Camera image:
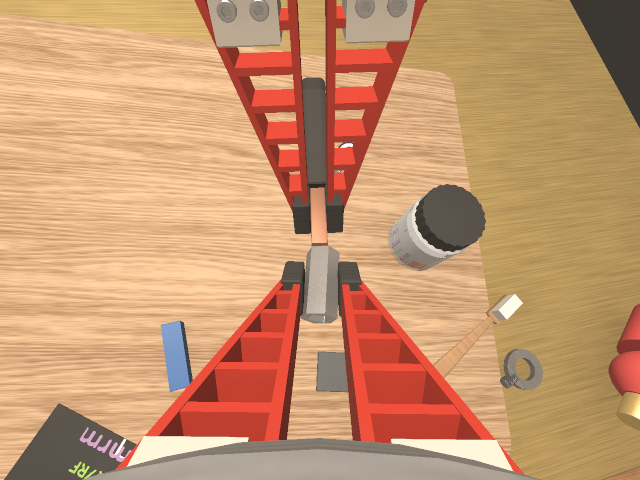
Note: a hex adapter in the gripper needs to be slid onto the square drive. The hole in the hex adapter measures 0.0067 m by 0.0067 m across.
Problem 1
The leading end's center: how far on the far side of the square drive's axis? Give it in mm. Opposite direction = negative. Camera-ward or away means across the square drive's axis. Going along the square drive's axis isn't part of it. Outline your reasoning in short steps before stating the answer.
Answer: Leading end at (323, 252), square drive at (319, 247)
Gap along the axis ≈ 2.2 mm
Pushed straight on, it lands at (322, 247)
Its miss has a component of 0.8 px further from the camera
Scale that way ≈ 1.24 px/mm
Offset = 0.8 / 1.24 = 0.6 mm
Answer: 0.6
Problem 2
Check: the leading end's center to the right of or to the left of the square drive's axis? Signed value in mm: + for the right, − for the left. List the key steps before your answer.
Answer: Leading end at (323, 252), square drive at (319, 247)
Gap along the axis ≈ 2.2 mm
Pushed straight on, it lands at (322, 247)
Its miss has a component of 3.1 px to the right
Scale that way ≈ 2.56 px/mm
Offset = 3.1 / 2.56 = 1.2 mm
Answer: 1.2
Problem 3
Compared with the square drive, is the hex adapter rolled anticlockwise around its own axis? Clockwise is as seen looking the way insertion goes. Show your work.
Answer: Across its leading end, its midline runs from (309, 249) to (336, 255)
Matched to the square drive, that would run from (308, 251) to (337, 253)
So it's rolled about 18° clockwise
Answer: no
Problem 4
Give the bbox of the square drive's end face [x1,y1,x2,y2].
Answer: [311, 242, 327, 251]
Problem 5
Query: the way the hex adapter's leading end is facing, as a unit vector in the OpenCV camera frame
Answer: [0.06, -0.86, 0.50]
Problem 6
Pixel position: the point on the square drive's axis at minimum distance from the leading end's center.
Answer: (319, 251)
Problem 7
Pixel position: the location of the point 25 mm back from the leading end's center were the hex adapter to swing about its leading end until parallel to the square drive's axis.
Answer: (326, 315)
